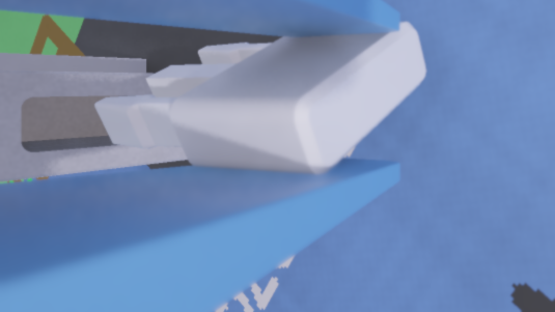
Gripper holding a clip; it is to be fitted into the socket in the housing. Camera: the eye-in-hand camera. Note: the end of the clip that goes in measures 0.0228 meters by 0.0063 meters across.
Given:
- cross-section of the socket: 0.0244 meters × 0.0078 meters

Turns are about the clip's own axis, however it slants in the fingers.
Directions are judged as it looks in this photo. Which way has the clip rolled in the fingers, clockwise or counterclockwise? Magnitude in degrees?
Counterclockwise, 26°
